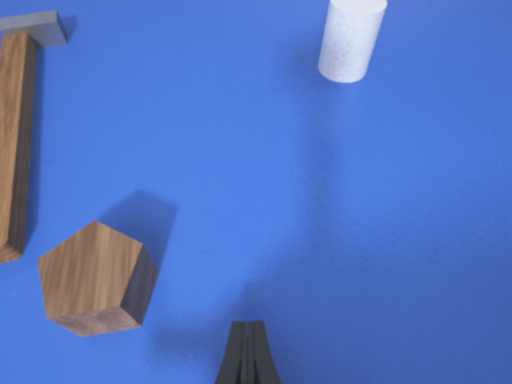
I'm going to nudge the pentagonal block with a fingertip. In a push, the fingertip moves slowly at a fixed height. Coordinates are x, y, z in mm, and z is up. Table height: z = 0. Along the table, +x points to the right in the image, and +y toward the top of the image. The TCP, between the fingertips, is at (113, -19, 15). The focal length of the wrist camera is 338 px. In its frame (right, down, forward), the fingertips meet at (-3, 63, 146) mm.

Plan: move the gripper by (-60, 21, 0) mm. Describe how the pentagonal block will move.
It slides along with almost no turn.

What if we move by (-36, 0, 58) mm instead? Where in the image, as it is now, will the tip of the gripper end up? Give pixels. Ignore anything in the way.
(124, 291)

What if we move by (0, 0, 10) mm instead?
(247, 330)
